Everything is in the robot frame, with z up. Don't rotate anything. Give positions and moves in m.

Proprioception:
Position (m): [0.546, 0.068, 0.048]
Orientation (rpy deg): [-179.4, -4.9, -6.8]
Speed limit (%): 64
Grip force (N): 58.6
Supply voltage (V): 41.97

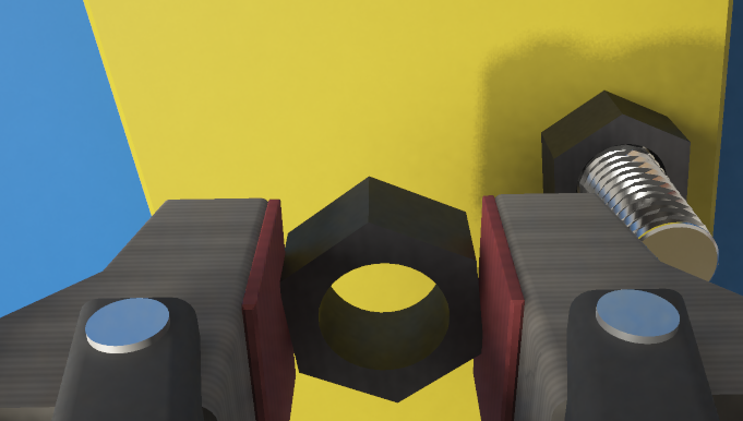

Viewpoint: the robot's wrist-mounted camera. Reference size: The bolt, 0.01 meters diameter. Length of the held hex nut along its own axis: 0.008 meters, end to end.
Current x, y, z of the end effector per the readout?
[0.546, 0.068, 0.048]
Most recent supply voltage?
41.97 V
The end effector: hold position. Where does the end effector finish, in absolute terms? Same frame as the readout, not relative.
[0.546, 0.068, 0.048]
